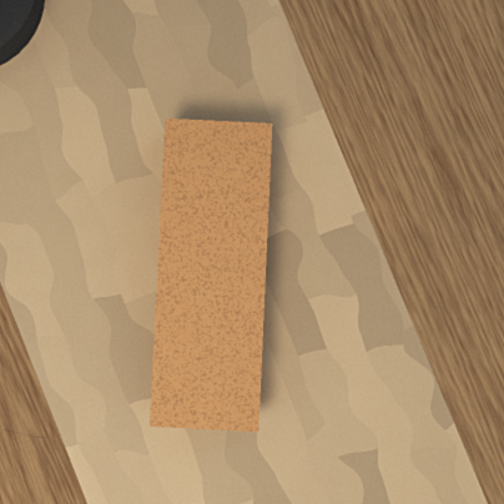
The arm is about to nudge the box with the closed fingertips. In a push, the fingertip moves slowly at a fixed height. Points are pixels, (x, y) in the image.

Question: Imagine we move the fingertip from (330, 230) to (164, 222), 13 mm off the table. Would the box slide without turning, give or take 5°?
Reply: No.
